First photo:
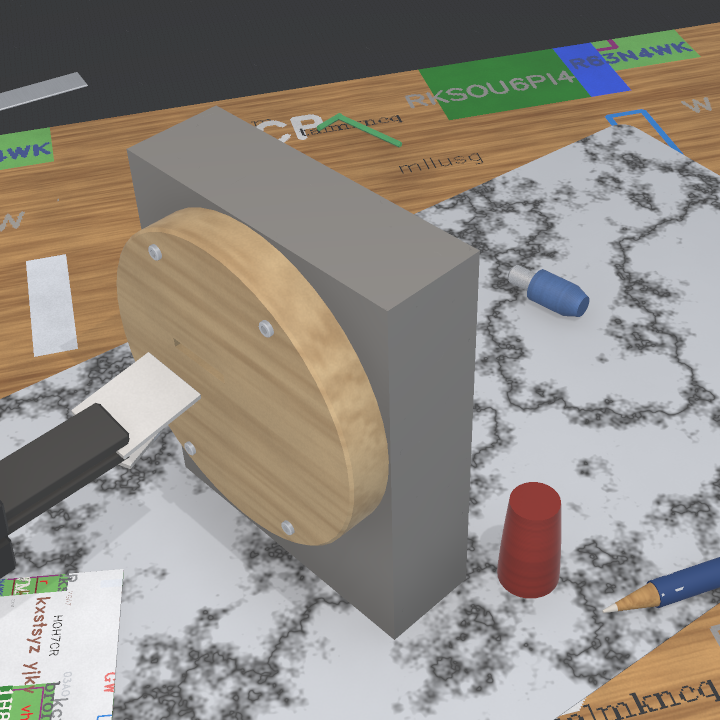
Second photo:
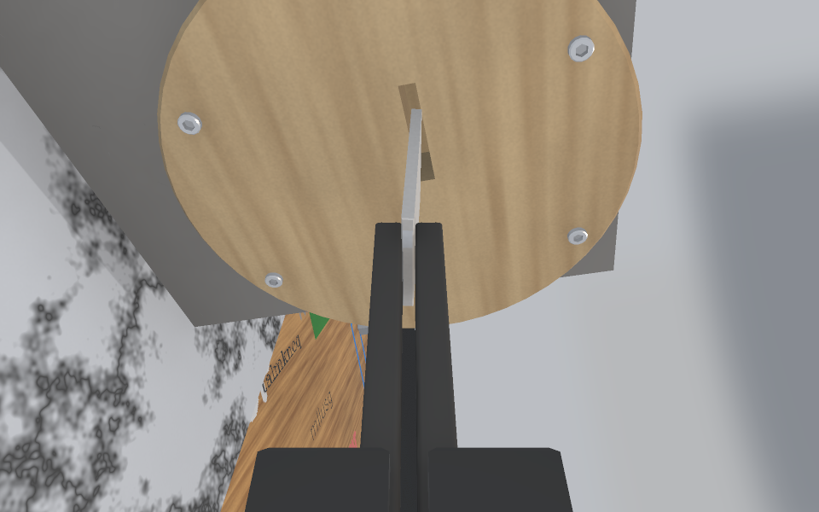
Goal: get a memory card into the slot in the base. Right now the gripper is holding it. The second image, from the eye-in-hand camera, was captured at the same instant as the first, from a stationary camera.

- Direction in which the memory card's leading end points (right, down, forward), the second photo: [0.06, -0.75, 0.66]
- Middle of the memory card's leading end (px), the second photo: [416, 156]
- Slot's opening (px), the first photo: [198, 360]
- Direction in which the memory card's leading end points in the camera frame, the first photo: [0.66, -0.56, 0.49]
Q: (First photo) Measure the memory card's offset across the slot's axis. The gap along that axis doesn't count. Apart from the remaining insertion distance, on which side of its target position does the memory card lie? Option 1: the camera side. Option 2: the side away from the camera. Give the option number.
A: 2
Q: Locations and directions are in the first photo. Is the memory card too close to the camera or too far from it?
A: Too far
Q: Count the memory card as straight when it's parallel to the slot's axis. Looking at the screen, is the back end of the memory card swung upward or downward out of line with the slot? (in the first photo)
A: downward
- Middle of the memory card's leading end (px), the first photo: [174, 374]
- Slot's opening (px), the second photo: [417, 135]
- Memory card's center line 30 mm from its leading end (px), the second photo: [408, 258]
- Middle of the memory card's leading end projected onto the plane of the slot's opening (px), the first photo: [197, 360]
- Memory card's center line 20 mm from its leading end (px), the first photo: [127, 411]
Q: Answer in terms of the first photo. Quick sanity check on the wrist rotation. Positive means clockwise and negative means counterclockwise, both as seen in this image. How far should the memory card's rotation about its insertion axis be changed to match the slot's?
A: -11°
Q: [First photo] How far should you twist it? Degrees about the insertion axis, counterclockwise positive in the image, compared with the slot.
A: +11
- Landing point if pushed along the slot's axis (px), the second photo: [415, 133]
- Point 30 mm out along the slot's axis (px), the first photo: [122, 407]
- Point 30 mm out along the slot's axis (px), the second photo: [419, 218]
